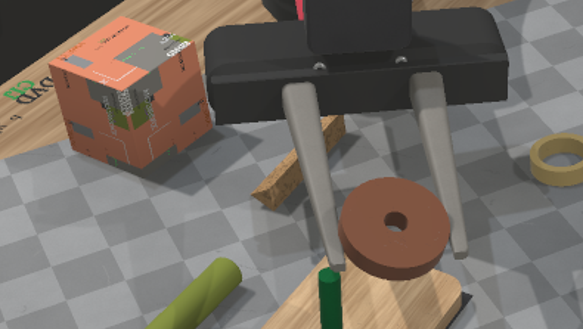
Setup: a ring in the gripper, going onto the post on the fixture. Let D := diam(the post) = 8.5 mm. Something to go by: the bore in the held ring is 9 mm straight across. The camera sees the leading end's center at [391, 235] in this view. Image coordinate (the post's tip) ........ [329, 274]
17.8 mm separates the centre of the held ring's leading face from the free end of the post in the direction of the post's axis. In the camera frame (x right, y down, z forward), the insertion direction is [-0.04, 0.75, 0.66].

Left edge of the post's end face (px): [317, 275]
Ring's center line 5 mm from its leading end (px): [394, 227]
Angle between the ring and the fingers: 110 degrees
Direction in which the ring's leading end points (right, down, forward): [-0.24, 0.57, 0.79]
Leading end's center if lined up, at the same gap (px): [327, 239]
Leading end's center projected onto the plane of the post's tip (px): [392, 270]

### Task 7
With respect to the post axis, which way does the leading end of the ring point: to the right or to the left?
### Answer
Left

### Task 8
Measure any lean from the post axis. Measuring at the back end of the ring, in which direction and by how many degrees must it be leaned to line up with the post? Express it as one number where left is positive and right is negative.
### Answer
+10°

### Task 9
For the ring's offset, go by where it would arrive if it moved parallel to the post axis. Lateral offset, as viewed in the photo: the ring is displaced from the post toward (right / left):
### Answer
Right

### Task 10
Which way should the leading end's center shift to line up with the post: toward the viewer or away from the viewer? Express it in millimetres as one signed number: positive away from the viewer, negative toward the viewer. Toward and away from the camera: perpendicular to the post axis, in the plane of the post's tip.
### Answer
-1

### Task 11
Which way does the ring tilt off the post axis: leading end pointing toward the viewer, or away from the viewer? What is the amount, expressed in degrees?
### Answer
Away, 14 degrees
